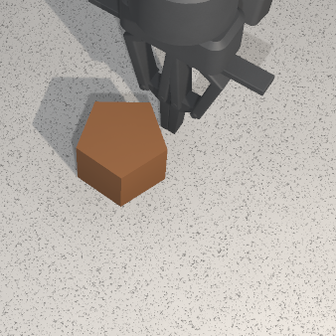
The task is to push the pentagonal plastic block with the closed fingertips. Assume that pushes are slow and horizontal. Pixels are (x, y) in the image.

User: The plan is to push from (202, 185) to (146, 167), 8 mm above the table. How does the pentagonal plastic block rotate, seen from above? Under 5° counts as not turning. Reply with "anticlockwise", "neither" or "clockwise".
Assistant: neither
